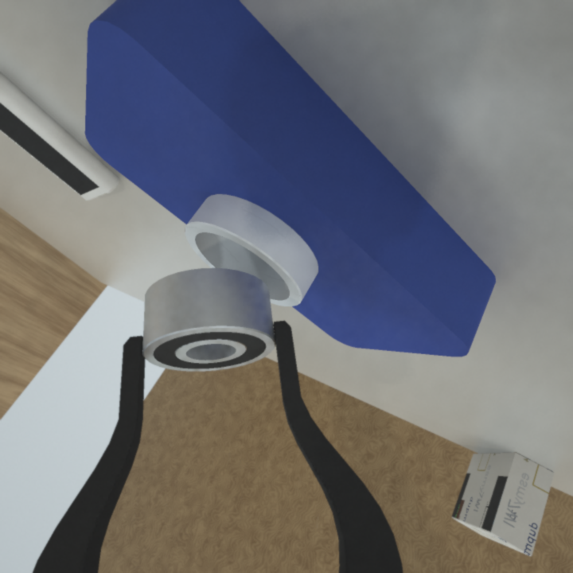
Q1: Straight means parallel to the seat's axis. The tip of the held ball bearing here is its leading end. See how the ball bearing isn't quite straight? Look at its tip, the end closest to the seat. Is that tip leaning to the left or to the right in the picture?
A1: Left
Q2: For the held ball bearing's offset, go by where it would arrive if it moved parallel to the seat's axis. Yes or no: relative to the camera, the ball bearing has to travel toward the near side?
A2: No
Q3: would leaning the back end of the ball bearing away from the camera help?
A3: yes
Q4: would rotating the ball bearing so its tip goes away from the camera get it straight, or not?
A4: no
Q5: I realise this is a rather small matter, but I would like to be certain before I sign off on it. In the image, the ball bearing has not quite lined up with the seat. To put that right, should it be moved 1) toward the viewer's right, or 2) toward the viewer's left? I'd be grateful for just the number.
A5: 1
